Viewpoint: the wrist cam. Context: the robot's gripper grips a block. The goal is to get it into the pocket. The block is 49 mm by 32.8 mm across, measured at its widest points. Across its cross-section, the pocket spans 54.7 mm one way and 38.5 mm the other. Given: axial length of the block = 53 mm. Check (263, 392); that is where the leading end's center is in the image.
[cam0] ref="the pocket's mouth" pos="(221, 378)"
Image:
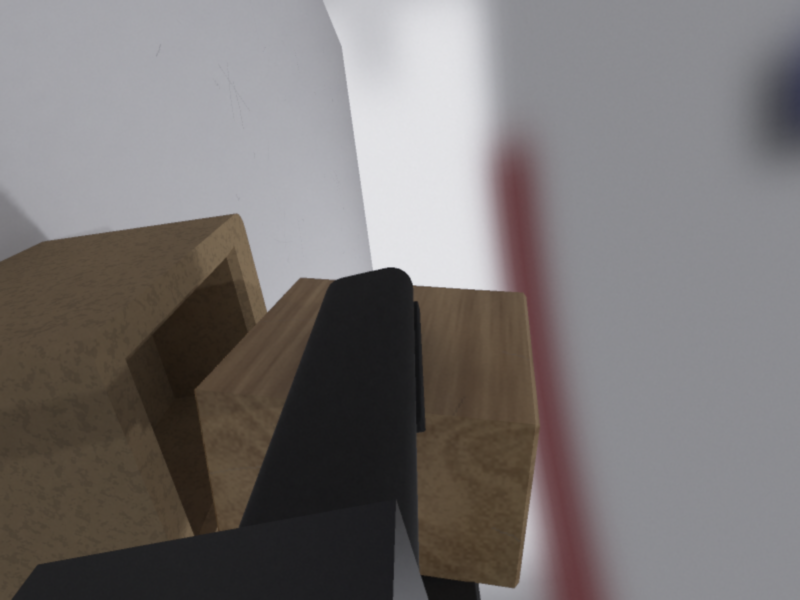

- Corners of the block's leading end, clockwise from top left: (296, 281), (305, 394), (219, 538), (194, 390)
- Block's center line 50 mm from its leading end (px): (508, 417)
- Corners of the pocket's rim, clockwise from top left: (234, 255), (270, 386), (204, 543), (135, 363)
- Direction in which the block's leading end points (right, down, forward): [-0.99, -0.07, 0.15]
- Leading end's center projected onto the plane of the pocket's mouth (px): (214, 398)

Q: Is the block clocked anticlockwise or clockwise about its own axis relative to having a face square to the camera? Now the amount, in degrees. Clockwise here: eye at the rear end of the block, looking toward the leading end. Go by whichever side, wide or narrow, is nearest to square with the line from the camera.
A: Anticlockwise, 35°

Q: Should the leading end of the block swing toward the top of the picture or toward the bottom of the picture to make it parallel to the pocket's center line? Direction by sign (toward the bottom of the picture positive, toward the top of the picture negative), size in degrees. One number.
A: 12

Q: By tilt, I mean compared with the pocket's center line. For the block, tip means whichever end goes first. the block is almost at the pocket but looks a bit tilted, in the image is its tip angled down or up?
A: its tip is angled up.

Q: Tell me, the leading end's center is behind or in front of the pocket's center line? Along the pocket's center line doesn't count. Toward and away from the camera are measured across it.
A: In front

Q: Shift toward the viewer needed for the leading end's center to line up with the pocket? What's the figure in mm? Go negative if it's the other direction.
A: -5

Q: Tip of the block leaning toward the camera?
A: No
